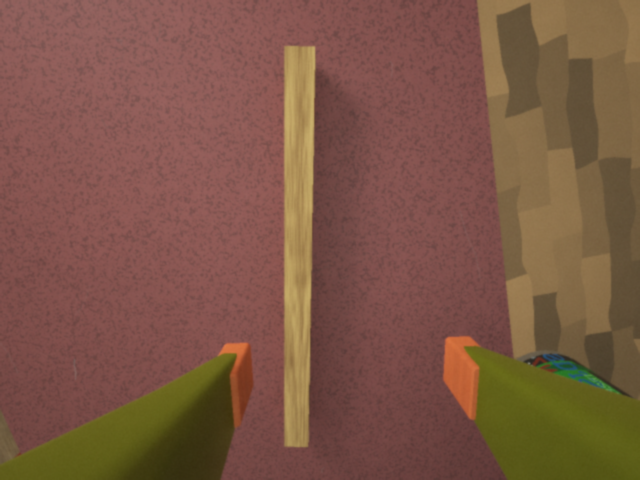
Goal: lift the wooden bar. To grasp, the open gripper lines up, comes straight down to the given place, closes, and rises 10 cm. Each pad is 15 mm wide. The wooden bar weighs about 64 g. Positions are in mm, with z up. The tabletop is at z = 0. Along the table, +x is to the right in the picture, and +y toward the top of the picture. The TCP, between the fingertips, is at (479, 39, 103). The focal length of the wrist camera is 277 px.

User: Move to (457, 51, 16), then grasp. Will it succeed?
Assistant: Yes
